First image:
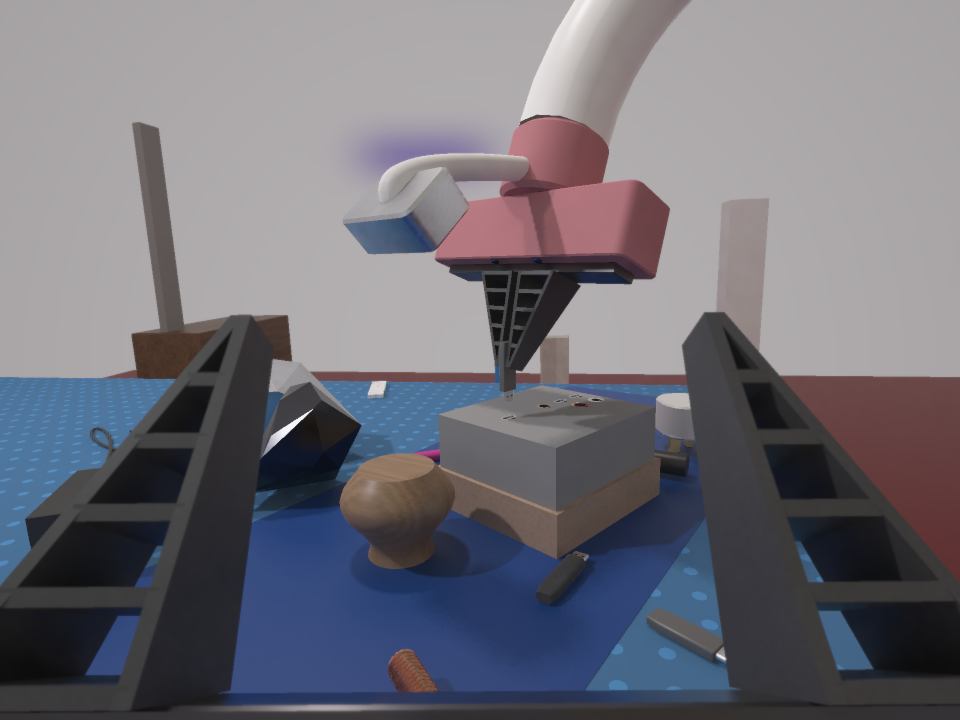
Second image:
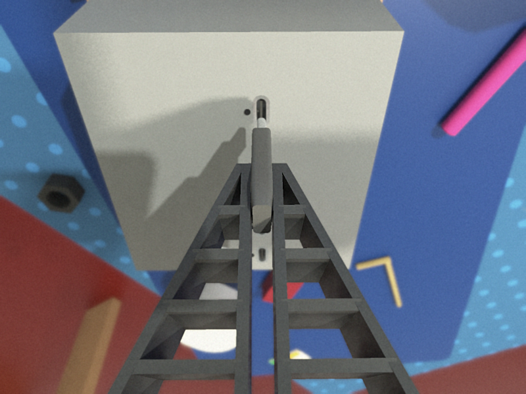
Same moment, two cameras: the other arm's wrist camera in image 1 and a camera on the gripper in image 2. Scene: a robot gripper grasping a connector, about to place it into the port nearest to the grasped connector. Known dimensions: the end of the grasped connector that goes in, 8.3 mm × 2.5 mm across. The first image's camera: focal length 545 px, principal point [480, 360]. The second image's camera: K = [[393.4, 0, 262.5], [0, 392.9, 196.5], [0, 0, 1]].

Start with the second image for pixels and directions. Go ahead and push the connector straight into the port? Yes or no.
Yes. It's lined up and straight, so guide it straight in.
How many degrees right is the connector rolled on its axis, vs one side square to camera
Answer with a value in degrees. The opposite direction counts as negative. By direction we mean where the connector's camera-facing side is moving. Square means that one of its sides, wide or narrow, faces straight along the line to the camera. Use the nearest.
0
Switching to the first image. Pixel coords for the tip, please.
[508, 401]
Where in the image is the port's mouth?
[508, 417]
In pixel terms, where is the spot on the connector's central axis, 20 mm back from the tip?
[507, 369]
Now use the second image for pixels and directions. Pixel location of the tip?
[261, 129]
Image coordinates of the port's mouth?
[261, 111]
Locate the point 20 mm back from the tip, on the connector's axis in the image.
[261, 172]
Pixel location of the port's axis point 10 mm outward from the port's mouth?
[261, 129]
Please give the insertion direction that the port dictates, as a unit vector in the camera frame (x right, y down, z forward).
[-0.01, -0.67, 0.75]
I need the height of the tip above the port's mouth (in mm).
10
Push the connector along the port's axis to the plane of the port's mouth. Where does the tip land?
[261, 111]
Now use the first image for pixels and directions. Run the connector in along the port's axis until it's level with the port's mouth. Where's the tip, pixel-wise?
[508, 417]
